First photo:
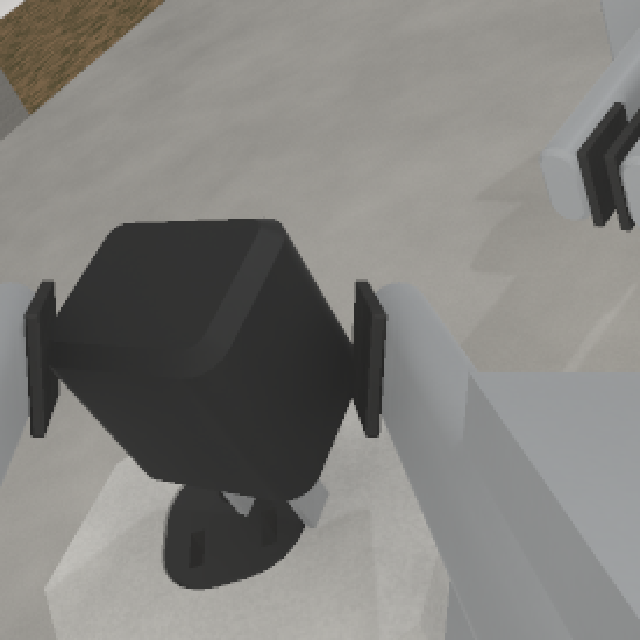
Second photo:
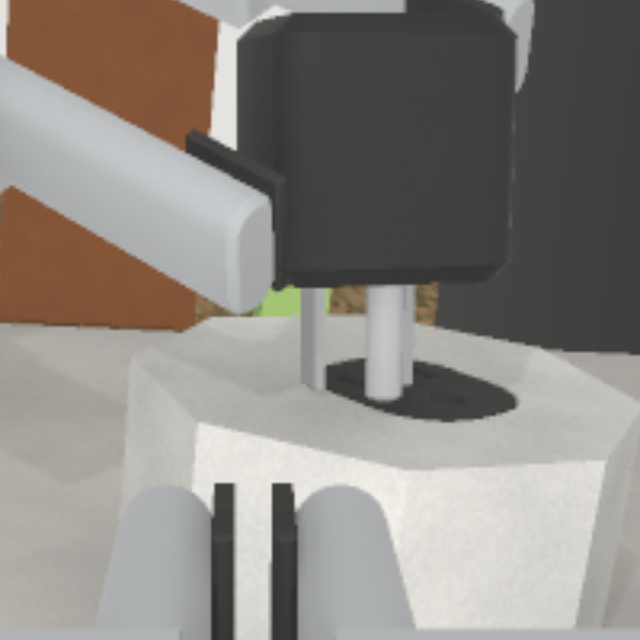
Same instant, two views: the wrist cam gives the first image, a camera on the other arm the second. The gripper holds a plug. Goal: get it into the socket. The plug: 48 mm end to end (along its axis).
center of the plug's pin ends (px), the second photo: (368, 391)
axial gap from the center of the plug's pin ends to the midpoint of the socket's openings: 2 mm
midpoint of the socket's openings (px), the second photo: (414, 386)
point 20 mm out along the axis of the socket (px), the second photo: (433, 248)
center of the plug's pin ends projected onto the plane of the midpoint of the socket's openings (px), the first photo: (300, 484)
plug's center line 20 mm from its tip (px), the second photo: (370, 242)
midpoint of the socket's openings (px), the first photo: (233, 514)
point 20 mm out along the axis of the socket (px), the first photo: (178, 430)
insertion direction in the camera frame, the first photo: [0.44, 0.76, 0.48]
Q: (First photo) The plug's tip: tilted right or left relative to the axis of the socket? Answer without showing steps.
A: right
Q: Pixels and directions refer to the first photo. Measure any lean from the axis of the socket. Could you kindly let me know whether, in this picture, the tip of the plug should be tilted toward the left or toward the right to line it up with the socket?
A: The tip should be tilted toward the left.
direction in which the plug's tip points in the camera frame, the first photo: [0.46, 0.65, 0.60]
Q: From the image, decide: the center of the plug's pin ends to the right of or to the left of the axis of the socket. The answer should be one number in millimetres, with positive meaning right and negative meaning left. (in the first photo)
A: +12
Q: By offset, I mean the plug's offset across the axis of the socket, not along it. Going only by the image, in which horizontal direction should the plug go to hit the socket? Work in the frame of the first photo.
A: Leftward
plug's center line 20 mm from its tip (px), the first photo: (243, 405)
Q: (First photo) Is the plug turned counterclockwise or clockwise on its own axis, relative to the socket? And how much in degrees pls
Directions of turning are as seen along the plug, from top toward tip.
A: clockwise, 30°
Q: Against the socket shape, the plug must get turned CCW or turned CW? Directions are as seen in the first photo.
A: CCW
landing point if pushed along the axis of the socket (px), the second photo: (367, 403)
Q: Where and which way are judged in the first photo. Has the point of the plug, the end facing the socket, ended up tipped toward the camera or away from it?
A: Away from it
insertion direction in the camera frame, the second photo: [-0.09, 0.93, 0.36]
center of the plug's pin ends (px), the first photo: (296, 477)
